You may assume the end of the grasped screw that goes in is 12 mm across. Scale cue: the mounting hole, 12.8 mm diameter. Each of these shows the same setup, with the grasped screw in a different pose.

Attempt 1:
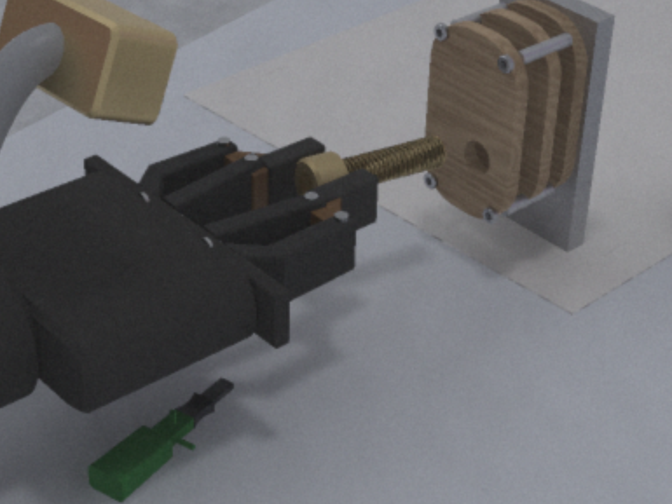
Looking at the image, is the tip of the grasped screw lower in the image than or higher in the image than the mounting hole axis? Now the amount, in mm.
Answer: higher, 7.8 mm

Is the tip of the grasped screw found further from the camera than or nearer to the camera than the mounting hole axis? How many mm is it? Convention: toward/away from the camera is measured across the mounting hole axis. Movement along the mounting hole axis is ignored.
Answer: further, 8.9 mm

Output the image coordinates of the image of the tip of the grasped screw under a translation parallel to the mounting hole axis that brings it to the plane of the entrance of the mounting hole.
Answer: (453, 144)

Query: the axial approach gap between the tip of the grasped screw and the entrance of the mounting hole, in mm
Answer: 8.0 mm

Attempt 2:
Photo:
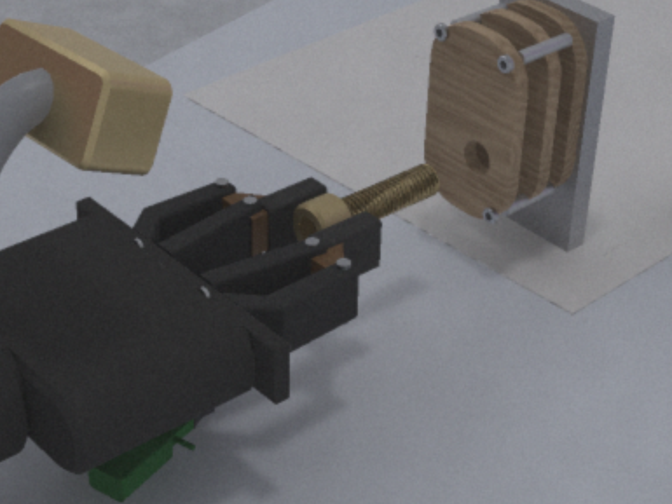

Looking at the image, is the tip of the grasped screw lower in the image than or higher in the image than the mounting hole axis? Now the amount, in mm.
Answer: 0.0 mm

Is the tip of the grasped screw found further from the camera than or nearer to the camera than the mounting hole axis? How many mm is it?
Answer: nearer, 0.1 mm

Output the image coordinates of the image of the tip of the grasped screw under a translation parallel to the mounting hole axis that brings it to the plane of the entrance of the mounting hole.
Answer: (477, 157)

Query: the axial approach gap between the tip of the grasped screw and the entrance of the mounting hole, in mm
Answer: 23.5 mm

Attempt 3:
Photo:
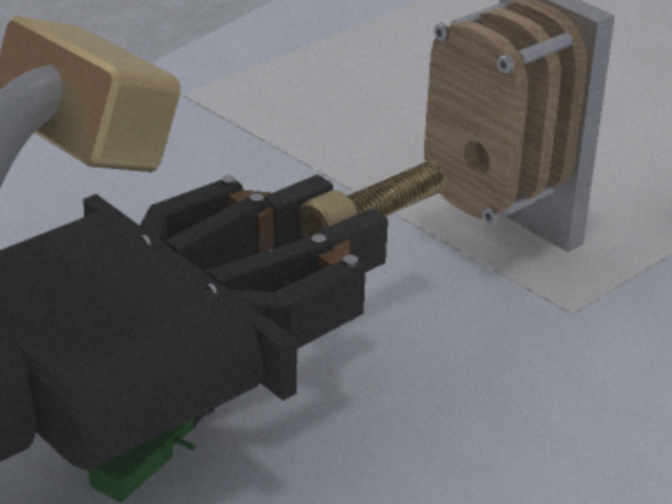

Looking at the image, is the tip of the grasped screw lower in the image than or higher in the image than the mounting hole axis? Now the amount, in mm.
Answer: 0.0 mm

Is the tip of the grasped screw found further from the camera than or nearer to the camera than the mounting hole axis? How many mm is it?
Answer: 0.0 mm

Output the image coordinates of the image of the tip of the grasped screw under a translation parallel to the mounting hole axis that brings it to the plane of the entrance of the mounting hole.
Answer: (476, 157)

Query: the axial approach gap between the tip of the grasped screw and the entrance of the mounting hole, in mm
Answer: 20.7 mm

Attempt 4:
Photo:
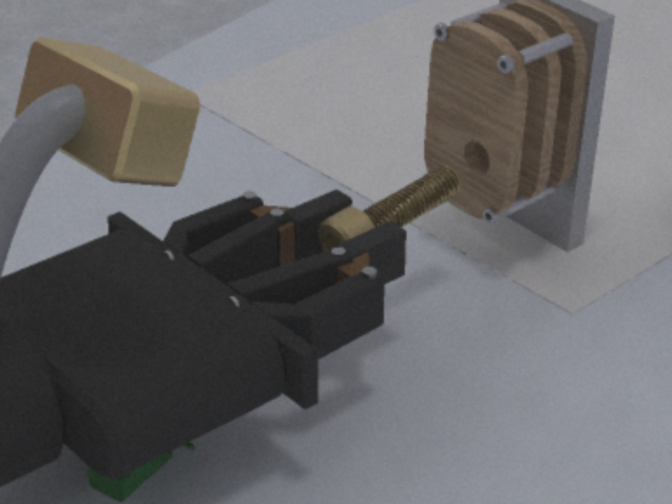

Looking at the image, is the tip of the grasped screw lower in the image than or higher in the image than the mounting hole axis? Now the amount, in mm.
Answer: lower, 3.3 mm

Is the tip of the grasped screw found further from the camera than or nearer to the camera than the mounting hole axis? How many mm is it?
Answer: further, 3.4 mm

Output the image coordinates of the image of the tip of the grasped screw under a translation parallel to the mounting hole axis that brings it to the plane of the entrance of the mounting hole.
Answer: (475, 168)

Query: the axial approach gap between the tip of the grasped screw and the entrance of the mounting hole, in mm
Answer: 12.3 mm

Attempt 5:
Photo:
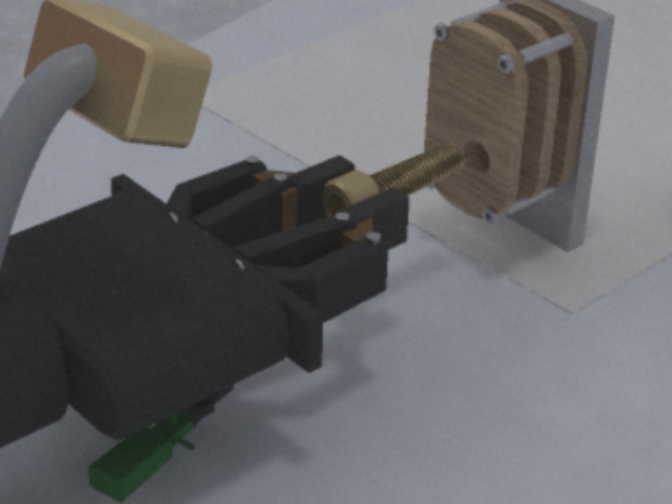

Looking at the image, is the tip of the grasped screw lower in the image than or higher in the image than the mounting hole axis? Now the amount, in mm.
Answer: higher, 3.4 mm

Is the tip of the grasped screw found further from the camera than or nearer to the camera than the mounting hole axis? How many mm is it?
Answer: further, 3.8 mm

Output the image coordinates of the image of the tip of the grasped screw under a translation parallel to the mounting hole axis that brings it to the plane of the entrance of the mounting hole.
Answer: (466, 151)

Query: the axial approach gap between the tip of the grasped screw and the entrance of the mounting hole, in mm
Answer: 6.6 mm

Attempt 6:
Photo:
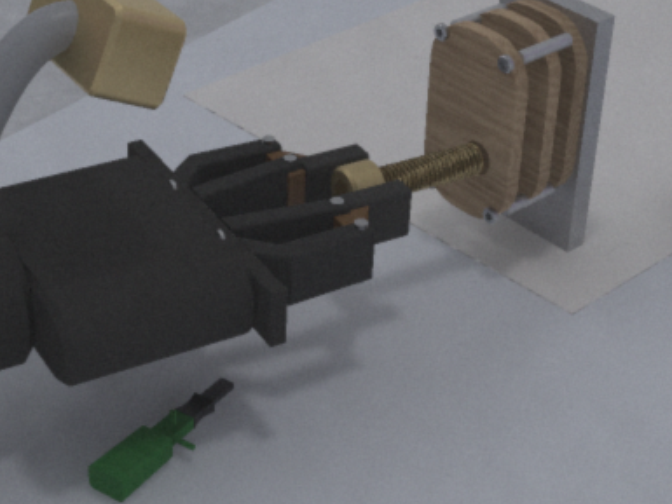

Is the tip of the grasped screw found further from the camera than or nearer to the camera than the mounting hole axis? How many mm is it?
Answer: further, 0.1 mm

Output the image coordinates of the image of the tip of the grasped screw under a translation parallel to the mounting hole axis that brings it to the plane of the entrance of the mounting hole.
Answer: (476, 157)

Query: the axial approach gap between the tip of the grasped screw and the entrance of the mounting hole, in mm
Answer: 1.1 mm

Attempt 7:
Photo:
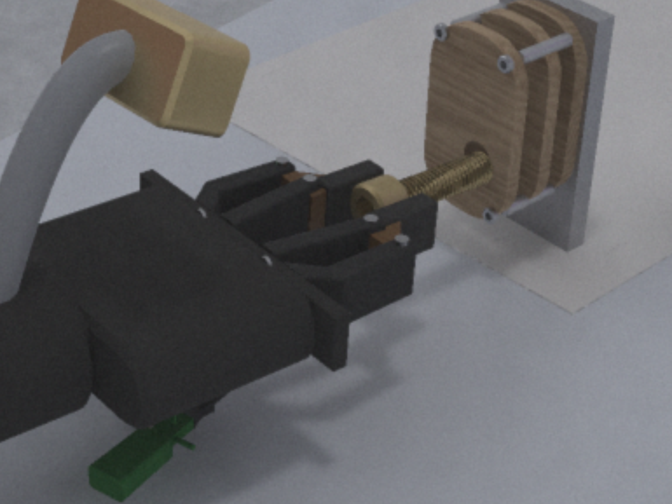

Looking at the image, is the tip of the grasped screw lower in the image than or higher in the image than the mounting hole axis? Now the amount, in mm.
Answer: lower, 3.8 mm

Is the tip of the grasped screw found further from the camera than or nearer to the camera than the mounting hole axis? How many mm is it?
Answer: nearer, 1.2 mm

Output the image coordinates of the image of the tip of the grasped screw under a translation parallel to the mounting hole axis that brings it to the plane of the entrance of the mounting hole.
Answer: (483, 166)

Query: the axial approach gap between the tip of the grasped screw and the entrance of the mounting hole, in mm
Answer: 0.4 mm

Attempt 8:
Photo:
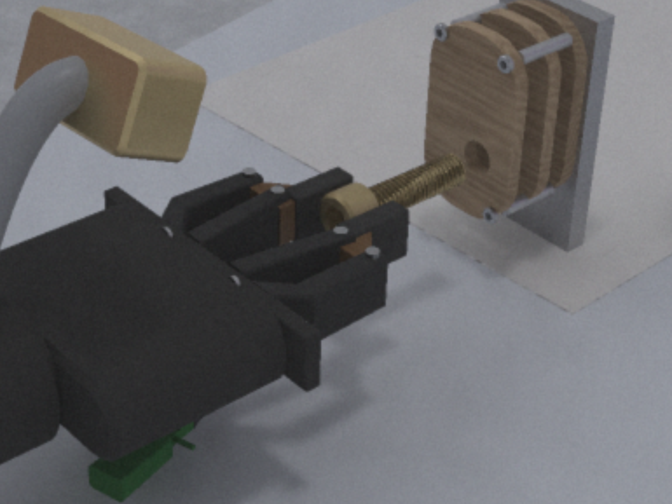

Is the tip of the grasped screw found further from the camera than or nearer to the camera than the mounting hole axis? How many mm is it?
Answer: nearer, 4.4 mm

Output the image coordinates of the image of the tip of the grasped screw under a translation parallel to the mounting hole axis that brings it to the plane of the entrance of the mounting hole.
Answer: (484, 155)

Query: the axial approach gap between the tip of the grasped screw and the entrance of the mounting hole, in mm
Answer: 14.8 mm
